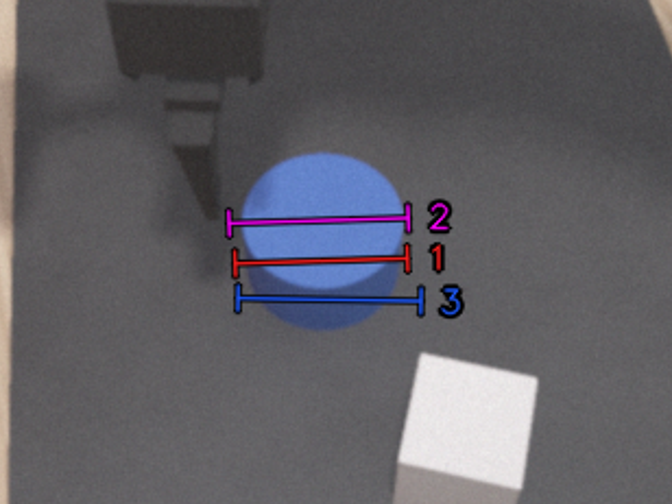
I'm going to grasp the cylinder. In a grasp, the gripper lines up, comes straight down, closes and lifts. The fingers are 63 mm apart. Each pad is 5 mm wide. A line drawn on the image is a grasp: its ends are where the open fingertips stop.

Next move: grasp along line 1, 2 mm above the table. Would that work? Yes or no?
Yes
